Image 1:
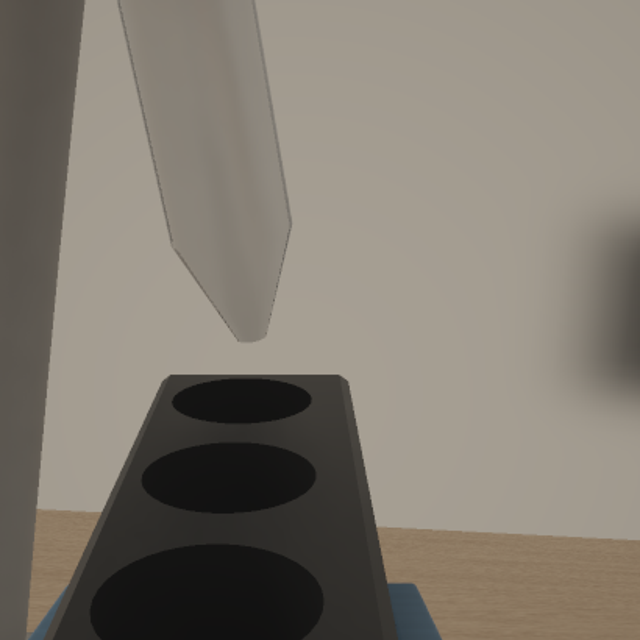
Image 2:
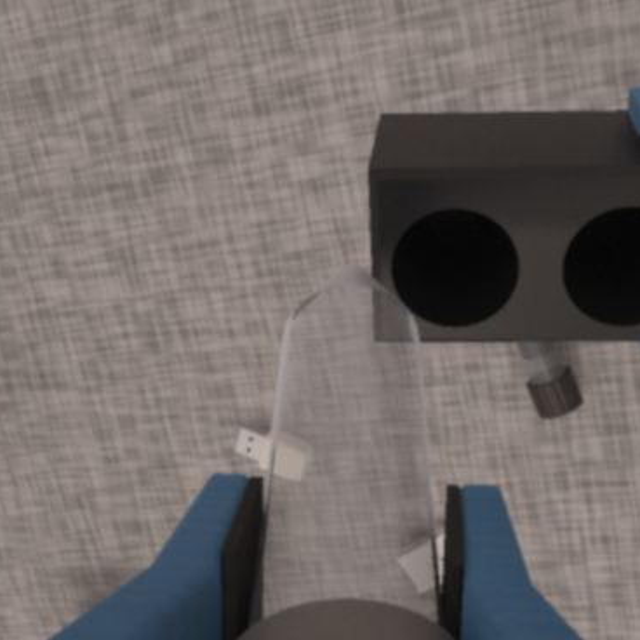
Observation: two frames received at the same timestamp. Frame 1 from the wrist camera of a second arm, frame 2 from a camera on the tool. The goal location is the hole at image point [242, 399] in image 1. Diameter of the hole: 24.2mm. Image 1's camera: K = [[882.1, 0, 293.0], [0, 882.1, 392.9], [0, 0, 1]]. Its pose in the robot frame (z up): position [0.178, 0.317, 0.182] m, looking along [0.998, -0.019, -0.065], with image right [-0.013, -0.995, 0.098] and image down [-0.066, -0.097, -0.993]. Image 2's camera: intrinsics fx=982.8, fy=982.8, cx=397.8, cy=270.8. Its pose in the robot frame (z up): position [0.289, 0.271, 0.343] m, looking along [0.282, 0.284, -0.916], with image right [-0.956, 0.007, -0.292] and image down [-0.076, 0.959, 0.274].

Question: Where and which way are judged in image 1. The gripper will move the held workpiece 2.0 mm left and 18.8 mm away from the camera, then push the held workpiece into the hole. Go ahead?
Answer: Not yet. That move goes the wrong way. Tilt the held workpiece's tail end 10° right and 3° away from the camera, pivoting on its tip. Shift the held workpiece 2.0 mm left and 18.8 mm towards the camera. Then slide it straight in.
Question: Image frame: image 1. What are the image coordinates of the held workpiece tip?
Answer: (251, 337)
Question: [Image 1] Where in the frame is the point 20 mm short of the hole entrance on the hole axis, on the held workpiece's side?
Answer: (239, 285)
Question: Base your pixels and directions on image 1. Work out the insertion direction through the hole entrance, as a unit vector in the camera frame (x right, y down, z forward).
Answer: [0.00, 0.95, 0.32]
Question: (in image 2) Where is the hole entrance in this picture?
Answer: (455, 269)
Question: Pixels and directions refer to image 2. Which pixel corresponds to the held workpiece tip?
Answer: (352, 277)
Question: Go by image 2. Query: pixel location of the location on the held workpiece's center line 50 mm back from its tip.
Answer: (349, 467)
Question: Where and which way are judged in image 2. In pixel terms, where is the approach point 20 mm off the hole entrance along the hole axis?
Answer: (457, 313)
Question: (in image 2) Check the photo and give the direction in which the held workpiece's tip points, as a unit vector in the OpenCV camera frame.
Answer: [-0.03, -0.52, 0.85]
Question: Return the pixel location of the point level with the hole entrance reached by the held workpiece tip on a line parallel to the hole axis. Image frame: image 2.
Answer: (354, 265)
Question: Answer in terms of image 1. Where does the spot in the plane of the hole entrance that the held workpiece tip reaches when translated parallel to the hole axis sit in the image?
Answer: (252, 367)
